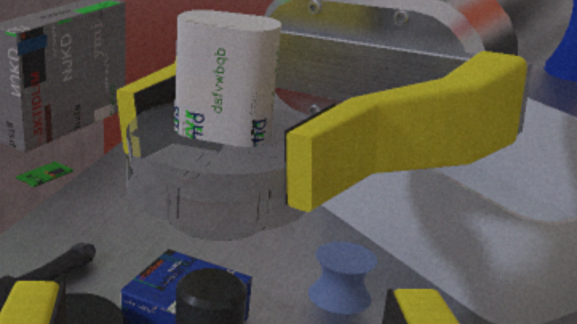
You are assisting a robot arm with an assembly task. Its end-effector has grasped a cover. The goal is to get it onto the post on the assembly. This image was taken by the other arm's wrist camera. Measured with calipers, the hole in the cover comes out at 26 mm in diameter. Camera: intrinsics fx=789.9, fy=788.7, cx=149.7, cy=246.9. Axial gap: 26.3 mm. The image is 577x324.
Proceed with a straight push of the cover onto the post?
Yes. It's lined up and straight, so slide it straight on.
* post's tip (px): (212, 284)
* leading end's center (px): (217, 215)
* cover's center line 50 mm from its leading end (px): (226, 63)
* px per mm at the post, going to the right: 3.0
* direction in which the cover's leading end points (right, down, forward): [-0.01, 0.86, 0.52]
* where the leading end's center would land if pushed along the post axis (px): (212, 284)
